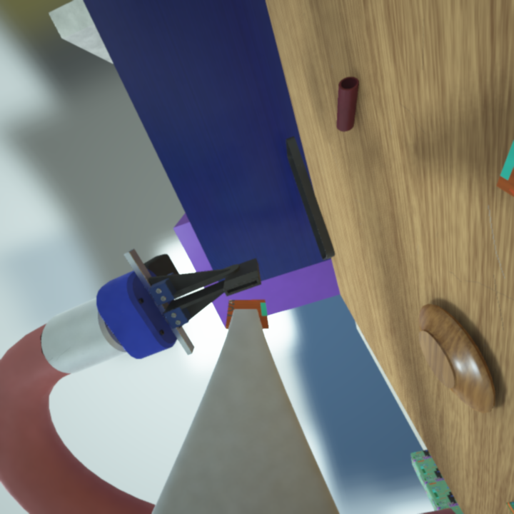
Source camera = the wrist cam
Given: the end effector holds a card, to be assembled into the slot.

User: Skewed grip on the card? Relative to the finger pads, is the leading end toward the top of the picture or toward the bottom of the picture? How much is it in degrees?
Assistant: 0°

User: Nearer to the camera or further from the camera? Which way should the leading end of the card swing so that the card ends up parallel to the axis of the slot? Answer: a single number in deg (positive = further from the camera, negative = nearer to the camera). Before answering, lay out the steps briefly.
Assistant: If it were straight, the card would be seen about 27° from end-on
It's seen about 27° from end-on
Its back end leans 27 - 27 = 0°
Answer: 0

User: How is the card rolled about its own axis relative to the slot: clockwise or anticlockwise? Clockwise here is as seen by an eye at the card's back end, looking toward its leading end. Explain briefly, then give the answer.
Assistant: Across its leading end, its midline runs from (229, 301) to (265, 300)
Matched to the slot, that would run from (230, 306) to (264, 295)
So it's rolled about 21° clockwise
Answer: Clockwise

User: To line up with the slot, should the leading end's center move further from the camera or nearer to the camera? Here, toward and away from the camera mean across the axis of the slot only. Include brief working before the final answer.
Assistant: Leading end at (247, 300), slot at (242, 286)
Gap along the axis ≈ 28.2 mm
Pushed straight in, it lands at (246, 283)
Its miss has a component of 2.9 px nearer to the camera
Scale that way ≈ 1.2 px/mm
Offset = 2.9 / 1.2 = 2.4 mm
Answer: Further
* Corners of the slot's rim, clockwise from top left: (226, 290), (256, 280), (257, 283), (228, 293)
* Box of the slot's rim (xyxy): [226, 280, 257, 293]
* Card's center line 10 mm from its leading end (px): (247, 308)
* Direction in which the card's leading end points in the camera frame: [-0.04, -0.30, 0.95]
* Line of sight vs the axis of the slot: 24°
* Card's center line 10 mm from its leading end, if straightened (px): (247, 308)
